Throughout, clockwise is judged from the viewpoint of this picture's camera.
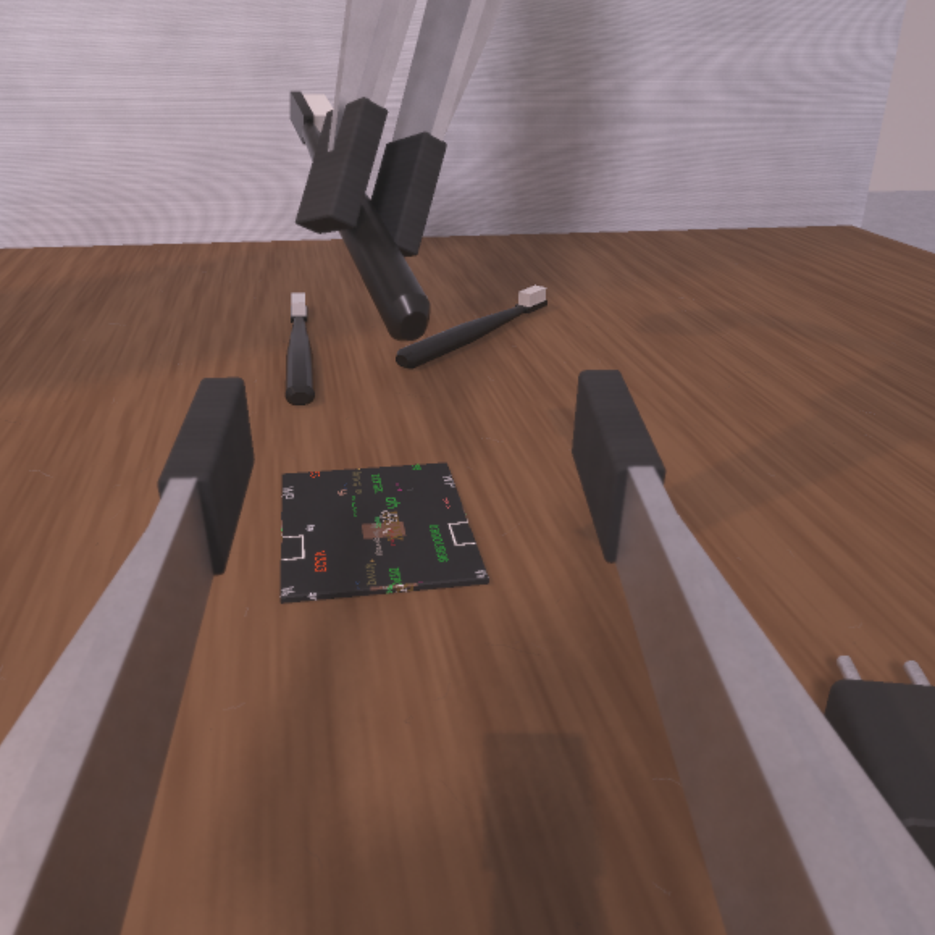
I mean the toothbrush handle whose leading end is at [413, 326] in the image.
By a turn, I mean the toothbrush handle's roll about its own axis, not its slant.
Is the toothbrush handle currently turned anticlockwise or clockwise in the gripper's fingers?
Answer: Anticlockwise
